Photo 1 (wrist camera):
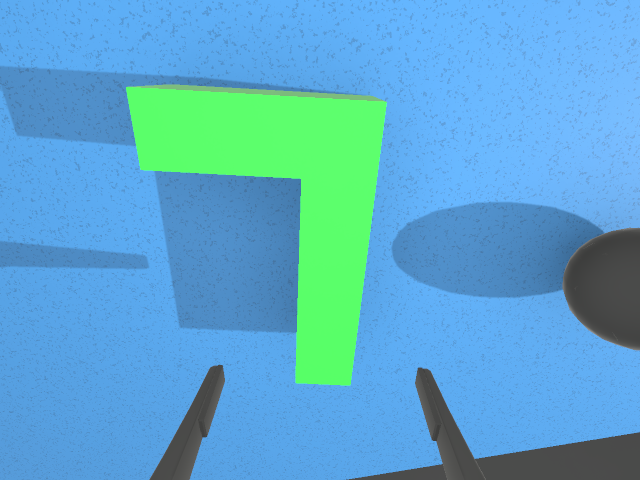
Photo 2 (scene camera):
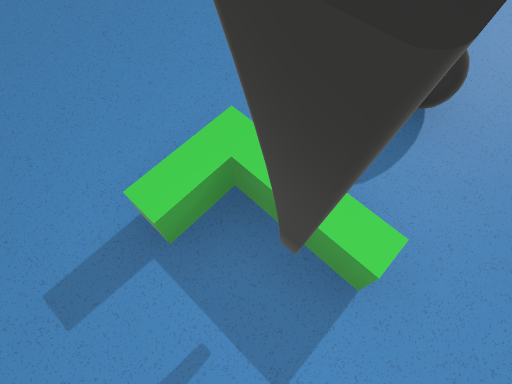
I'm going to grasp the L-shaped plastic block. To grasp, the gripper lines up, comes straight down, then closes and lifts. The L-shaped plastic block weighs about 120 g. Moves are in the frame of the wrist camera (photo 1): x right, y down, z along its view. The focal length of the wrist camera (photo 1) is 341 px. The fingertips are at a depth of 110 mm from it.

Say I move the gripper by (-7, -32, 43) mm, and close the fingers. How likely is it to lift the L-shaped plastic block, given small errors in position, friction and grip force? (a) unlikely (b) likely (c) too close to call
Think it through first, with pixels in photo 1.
Open fingertips: (236, 263) and (374, 264)
Their height above the table: 8 mm
Way in: clear.
The fingers overlap it by 25 mm from their tips.
Width at the pads: 25 mm
Once gripped, the pads press on it about 5° from head-on.
Weight: about 120 g
Center of mass: (303, 216), 28 mm horizontally from the middle of where it's gripped
The pads can hold that.
Answer: b
